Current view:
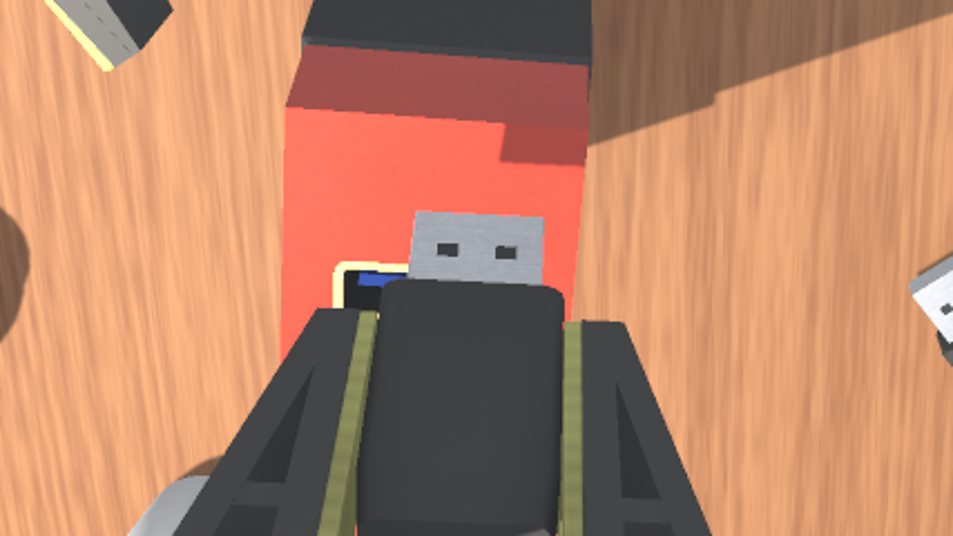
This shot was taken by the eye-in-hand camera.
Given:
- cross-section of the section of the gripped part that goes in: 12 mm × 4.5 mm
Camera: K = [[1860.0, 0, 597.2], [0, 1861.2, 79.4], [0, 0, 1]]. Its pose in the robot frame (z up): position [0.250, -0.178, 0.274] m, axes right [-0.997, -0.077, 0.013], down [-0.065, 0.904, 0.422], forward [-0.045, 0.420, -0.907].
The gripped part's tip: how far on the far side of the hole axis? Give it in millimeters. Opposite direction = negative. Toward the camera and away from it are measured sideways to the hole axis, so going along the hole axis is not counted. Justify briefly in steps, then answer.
Leading end at [479, 231], hole at [405, 294]
Gap along the axis ≈ 9.8 mm
Pushed straight in, it lands at [483, 182]
Its miss has a component of 120.4 px closer to the camera
Scale that way ≈ 8.71 px/mm
Offset = 120.4 / 8.71 = 13.8 mm
Answer: -13.8
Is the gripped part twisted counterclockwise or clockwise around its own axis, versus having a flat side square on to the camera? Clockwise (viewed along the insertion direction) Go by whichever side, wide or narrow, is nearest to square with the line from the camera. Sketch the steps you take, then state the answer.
Across its leading end, its midline runs from [415, 228] to [543, 234]
Square to the camera, that would run from [415, 226] to [543, 236]
So it's rolled about 2° counterclockwise
Answer: Counterclockwise
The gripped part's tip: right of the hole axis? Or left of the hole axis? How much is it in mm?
Right, 6.4 mm
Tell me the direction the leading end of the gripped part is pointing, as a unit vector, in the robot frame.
[0.00, -0.16, -0.99]
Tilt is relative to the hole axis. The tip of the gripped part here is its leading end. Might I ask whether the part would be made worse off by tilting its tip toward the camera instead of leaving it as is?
Yes
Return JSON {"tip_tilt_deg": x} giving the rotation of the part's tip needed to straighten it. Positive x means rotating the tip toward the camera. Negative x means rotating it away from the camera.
{"tip_tilt_deg": -9}
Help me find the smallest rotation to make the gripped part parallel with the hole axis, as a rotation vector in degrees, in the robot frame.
[9, 0, 0]
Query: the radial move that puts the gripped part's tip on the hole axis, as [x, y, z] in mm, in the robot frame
[7.3, 13.4, 0.0]
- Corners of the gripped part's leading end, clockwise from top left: [415, 209], [544, 215], [542, 253], [415, 246]
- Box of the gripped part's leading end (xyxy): [415, 209, 544, 253]
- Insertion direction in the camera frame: [-0.01, -0.42, 0.91]
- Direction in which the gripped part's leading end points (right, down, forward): [0.00, -0.56, 0.83]
